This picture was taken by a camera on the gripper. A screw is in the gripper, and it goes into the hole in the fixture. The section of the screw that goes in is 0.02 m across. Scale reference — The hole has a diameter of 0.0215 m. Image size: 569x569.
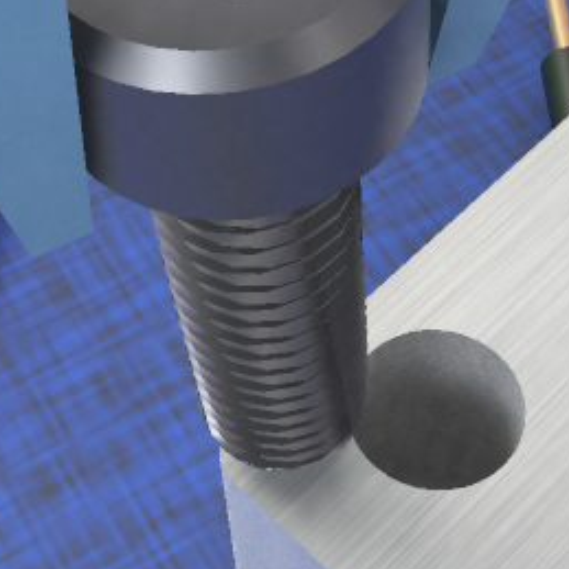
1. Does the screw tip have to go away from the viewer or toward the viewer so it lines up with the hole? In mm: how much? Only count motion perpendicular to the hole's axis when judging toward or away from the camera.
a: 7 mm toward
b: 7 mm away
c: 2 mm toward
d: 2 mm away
d
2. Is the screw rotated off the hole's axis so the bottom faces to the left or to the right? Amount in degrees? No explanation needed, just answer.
right, 2°
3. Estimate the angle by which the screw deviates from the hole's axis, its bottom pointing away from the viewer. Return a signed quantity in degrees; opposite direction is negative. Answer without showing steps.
0
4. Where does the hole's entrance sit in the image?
(435, 407)
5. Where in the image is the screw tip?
(284, 397)
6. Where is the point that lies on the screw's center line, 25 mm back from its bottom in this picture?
(268, 286)
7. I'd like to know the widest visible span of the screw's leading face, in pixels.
155 px
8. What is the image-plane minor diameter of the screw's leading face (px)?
138 px
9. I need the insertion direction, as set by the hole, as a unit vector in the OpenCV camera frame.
[0.02, 0.53, 0.85]
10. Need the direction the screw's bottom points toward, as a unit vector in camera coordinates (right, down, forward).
[0.07, 0.53, 0.84]
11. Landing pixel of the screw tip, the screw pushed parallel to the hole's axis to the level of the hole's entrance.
(285, 416)
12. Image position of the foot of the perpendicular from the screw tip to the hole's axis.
(438, 387)
